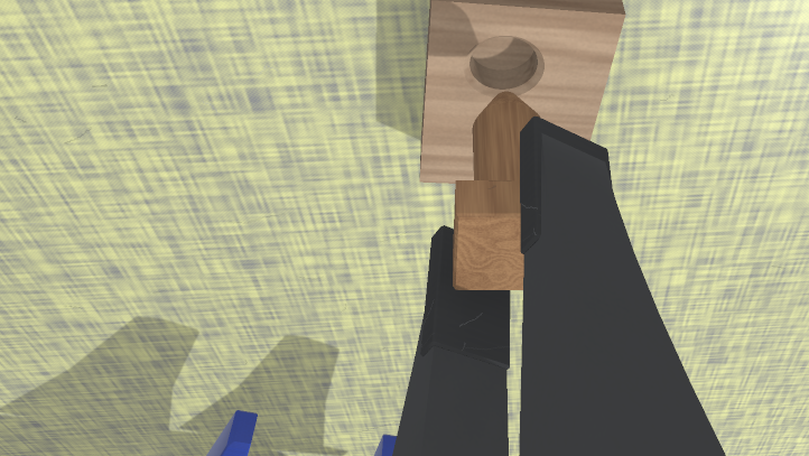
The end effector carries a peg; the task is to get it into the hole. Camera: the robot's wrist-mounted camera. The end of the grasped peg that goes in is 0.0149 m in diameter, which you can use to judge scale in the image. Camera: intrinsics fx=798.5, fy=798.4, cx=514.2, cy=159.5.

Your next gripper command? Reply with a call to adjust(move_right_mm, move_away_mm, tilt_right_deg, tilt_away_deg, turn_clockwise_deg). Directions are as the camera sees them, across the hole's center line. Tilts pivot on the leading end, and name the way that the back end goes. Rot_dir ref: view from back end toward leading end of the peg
adjust(0.1, 0.0, 0, 0, 0)
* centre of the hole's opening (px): (504, 68)
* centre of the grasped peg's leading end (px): (505, 100)
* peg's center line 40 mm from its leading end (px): (516, 248)
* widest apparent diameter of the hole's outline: 68 px
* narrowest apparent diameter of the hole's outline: 52 px
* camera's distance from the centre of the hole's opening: 18.2 cm
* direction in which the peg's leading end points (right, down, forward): [-0.06, -0.73, 0.68]
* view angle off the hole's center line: 40°
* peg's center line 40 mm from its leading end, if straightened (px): (516, 248)
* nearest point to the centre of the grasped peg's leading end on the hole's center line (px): (506, 100)
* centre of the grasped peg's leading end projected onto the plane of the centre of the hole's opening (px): (503, 68)
